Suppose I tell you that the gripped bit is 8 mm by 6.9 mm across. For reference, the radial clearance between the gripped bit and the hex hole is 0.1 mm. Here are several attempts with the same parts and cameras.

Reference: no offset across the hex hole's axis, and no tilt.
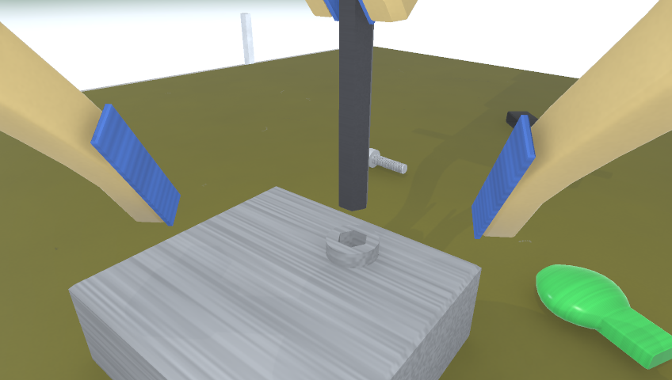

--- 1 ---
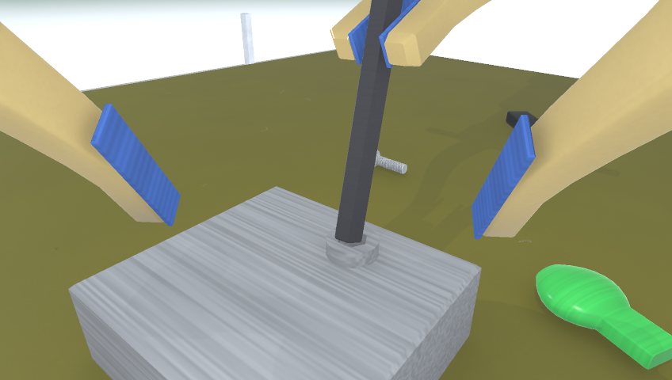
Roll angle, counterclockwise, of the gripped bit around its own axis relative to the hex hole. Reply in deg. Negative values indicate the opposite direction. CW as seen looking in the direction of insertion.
5.6
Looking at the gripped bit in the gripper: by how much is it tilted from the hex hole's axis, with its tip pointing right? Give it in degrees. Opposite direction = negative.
-7.9
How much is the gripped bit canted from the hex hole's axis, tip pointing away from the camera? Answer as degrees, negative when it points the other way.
-13.4
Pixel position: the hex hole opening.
x=352, y=238
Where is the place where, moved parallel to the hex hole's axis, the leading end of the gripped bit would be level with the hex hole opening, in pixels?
x=347, y=241

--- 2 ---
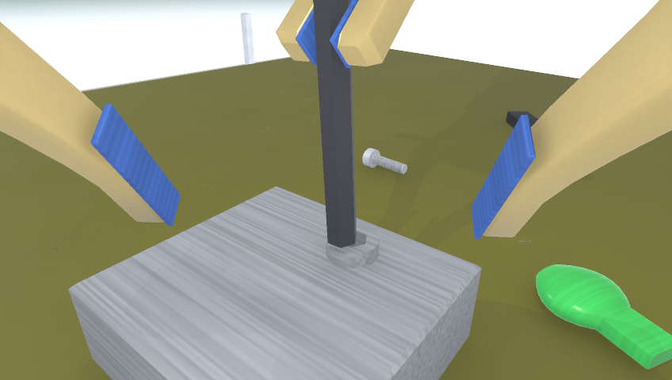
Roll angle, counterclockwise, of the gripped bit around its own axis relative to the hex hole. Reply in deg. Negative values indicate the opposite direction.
1.0
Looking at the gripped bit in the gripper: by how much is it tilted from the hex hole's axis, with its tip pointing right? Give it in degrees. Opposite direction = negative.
2.6
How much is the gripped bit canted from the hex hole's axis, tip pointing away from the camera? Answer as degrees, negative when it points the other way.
-1.7
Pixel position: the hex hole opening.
x=352, y=238
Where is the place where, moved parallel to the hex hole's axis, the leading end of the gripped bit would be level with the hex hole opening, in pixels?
x=342, y=246

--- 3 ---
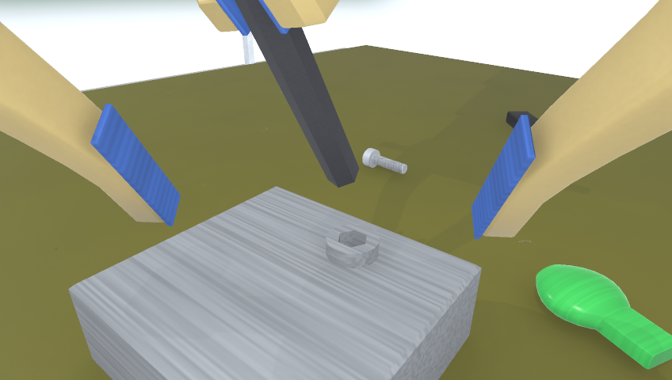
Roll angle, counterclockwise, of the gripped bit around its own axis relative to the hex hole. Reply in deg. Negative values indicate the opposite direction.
-13.5
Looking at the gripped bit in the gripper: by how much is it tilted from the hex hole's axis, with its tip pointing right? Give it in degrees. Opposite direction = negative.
15.7
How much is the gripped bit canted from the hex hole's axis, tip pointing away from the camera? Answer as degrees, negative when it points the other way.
27.8
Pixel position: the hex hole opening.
x=352, y=238
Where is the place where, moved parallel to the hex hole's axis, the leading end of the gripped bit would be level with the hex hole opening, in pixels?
x=343, y=245

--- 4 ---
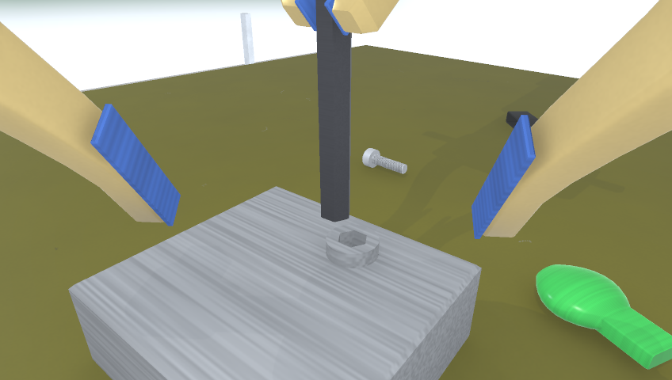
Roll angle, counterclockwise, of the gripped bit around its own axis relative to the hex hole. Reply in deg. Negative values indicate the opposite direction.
3.4
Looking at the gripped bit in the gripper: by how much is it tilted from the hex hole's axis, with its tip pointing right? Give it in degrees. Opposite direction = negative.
0.3
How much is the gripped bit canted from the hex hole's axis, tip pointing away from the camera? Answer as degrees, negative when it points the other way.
0.1
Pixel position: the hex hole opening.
x=352, y=238
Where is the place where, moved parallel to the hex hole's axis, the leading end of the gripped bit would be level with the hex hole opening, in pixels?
x=335, y=243

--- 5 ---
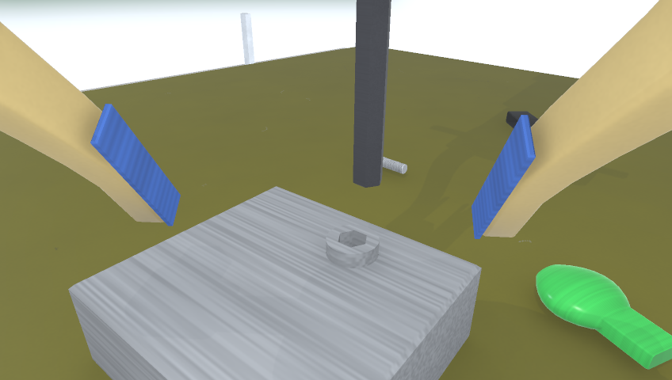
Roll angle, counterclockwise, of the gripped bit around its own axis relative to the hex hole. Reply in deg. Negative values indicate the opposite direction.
-4.2
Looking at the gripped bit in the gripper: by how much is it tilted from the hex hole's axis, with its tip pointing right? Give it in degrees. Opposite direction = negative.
0.0
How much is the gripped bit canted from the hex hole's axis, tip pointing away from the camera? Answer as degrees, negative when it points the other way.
0.0
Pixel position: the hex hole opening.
x=352, y=238
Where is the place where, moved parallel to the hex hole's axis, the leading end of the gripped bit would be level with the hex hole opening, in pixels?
x=365, y=230

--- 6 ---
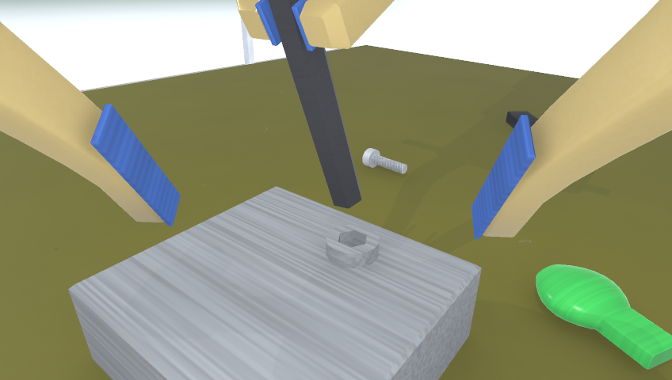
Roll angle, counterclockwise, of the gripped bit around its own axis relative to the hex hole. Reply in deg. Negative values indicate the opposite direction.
10.3
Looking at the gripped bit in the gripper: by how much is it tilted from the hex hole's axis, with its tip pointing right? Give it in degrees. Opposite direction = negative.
11.4
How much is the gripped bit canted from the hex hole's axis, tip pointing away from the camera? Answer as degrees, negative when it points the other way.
18.6
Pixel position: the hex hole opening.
x=352, y=238
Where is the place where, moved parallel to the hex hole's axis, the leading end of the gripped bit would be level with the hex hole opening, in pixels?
x=346, y=242

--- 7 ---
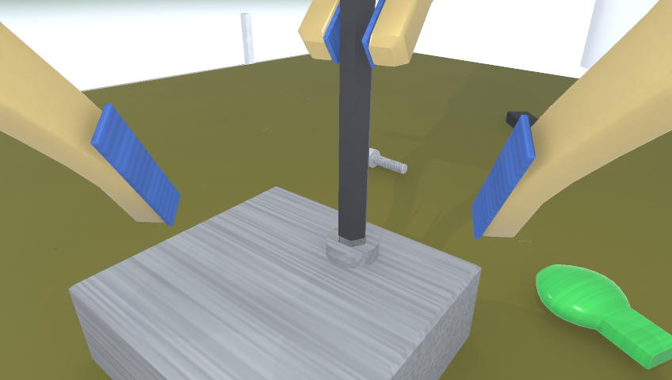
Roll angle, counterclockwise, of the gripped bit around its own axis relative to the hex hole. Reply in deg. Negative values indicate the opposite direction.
0.0
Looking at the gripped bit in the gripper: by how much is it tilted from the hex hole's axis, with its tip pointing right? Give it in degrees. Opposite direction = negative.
-0.2
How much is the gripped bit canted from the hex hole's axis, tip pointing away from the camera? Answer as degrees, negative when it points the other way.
-0.3
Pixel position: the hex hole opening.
x=352, y=238
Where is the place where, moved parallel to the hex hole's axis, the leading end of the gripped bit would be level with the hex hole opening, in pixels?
x=352, y=238
